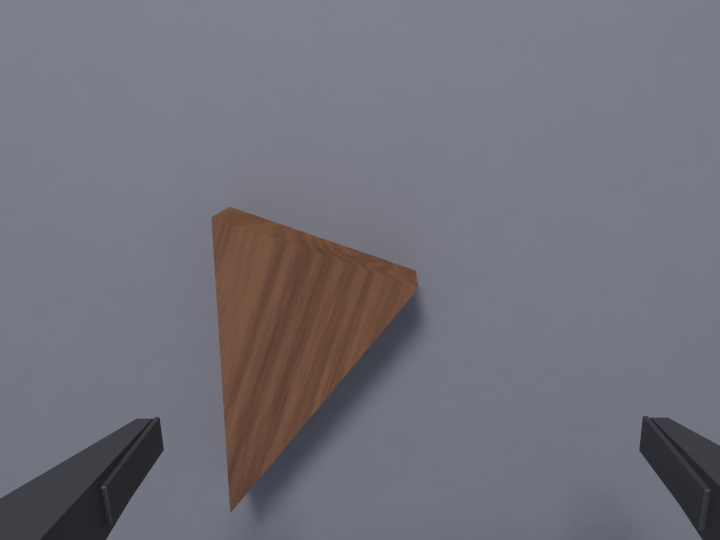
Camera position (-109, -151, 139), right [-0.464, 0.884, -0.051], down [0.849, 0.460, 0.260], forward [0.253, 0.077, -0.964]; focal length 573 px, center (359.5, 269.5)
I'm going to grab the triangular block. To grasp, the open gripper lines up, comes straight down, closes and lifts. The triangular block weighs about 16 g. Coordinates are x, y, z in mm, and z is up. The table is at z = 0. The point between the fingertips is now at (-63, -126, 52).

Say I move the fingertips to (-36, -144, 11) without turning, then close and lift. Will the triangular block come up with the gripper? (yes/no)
yes

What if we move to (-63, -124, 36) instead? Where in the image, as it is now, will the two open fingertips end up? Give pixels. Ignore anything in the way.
(201, 395) and (614, 393)

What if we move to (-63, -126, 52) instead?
(160, 435) and (638, 435)
